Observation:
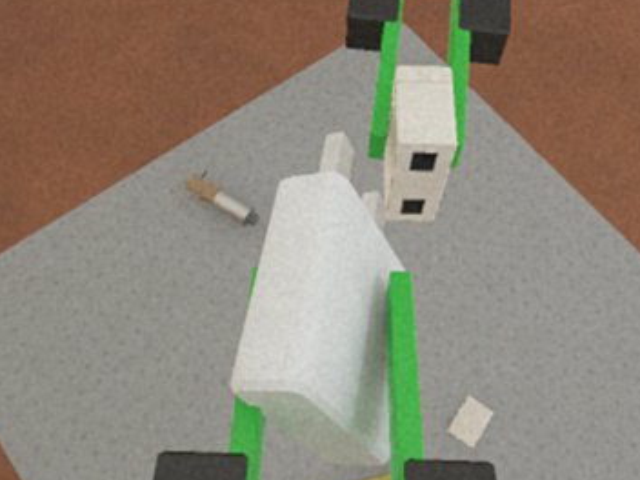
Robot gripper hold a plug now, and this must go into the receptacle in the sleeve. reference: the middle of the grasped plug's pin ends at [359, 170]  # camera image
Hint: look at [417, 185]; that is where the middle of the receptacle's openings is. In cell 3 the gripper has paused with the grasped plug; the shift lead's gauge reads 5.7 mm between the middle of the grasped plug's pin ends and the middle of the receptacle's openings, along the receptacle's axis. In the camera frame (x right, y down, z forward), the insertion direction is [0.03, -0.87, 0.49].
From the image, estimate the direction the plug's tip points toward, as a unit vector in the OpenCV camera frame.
[0.15, -0.82, 0.56]
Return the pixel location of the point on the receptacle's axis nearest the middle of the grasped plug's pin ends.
[418, 205]
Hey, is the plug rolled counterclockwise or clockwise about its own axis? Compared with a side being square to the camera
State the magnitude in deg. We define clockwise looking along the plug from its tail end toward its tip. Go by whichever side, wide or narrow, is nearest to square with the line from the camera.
counterclockwise, 27.3°
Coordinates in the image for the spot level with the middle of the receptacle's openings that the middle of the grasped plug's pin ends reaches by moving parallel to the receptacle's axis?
[359, 150]
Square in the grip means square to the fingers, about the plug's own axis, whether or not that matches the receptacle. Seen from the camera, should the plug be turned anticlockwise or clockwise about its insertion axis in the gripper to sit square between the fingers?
Clockwise
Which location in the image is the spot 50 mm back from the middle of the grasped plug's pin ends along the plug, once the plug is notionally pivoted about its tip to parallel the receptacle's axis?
[356, 385]
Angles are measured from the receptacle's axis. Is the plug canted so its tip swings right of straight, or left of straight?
Right
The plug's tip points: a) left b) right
b
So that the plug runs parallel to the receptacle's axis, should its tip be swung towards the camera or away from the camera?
towards
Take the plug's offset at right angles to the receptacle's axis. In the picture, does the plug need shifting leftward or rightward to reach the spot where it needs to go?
It needs shifting rightward.
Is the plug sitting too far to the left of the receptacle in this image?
Yes
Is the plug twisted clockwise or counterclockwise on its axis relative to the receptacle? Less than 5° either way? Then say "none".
counterclockwise
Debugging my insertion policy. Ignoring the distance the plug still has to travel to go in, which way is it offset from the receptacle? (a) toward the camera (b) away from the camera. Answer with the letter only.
a
